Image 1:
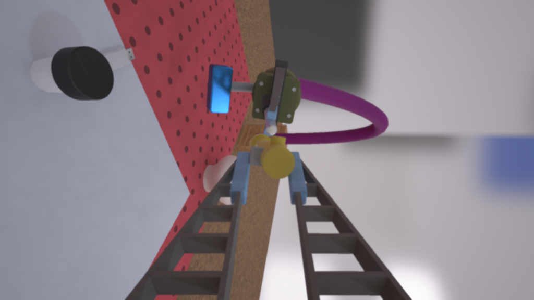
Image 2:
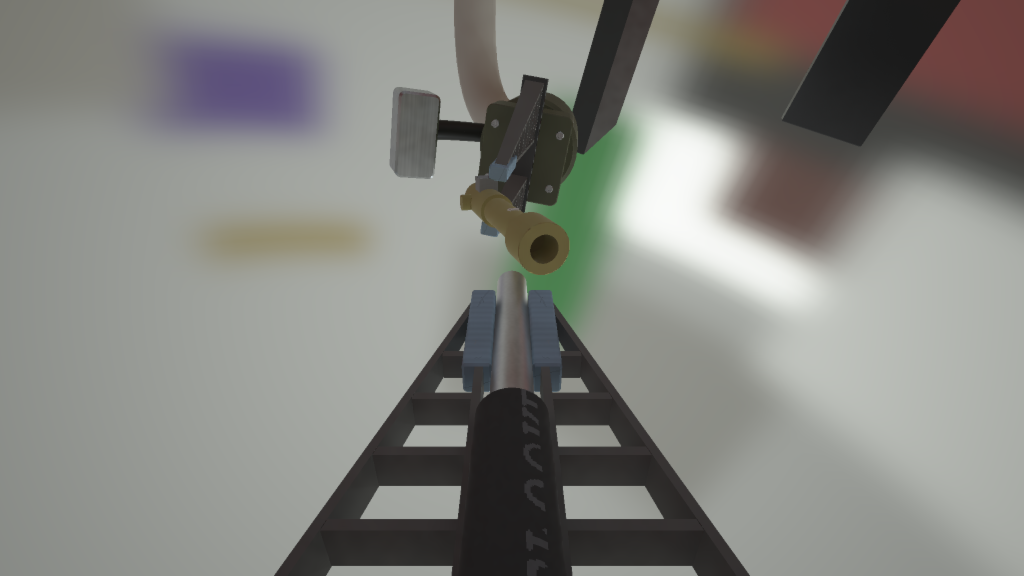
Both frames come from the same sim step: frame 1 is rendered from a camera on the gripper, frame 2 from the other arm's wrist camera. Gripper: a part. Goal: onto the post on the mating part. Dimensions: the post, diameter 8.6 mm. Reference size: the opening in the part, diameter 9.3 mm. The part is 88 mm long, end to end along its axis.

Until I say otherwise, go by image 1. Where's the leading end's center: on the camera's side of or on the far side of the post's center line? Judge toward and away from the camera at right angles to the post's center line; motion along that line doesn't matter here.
far side
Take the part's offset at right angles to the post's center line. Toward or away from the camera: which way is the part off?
Away from the camera
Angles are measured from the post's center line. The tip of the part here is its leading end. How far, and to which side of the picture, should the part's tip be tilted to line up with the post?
6° to the right
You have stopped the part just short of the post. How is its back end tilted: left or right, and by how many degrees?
Right, 6°
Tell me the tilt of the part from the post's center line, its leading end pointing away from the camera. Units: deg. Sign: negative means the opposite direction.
16
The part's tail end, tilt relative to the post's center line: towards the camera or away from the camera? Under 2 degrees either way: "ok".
towards
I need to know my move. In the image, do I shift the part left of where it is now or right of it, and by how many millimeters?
Right of it, 10 mm
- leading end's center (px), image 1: [260, 144]
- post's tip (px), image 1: [271, 130]
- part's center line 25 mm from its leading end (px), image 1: [263, 147]
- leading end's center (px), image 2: [544, 249]
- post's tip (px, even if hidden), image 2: [511, 282]
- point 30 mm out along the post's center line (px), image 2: [511, 249]
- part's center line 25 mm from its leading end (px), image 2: [519, 229]
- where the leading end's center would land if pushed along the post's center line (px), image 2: [546, 259]
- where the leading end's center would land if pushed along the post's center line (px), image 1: [260, 140]
